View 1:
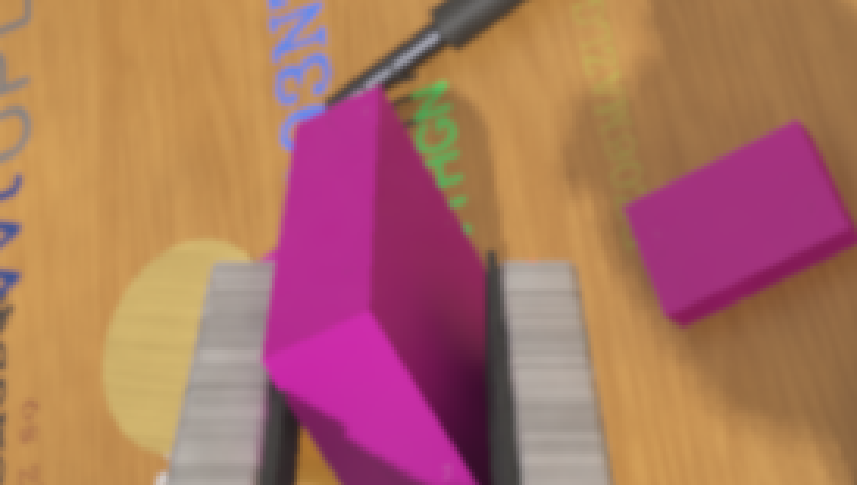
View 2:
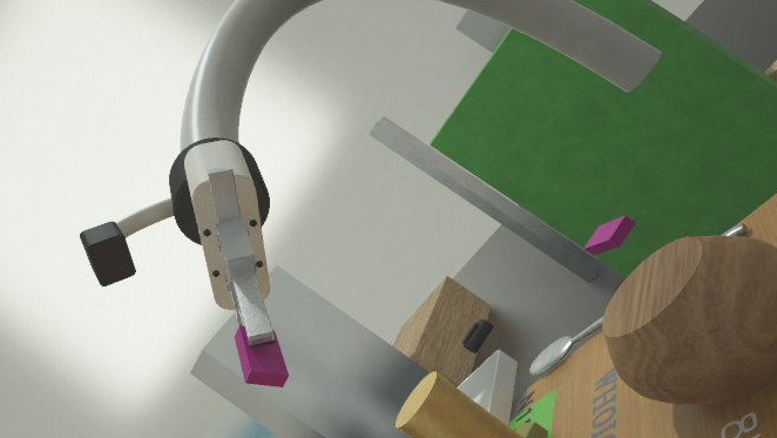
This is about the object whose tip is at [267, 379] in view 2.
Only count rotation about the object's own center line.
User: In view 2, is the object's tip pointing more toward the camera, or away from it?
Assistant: toward
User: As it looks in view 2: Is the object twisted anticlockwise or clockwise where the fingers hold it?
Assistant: clockwise
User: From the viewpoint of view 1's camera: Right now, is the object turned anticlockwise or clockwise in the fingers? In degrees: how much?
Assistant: anticlockwise, 28°
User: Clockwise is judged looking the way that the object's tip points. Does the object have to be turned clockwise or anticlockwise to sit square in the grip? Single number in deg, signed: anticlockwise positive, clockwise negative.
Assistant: -28
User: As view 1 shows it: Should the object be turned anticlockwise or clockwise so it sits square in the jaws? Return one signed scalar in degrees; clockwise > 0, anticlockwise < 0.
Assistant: +28
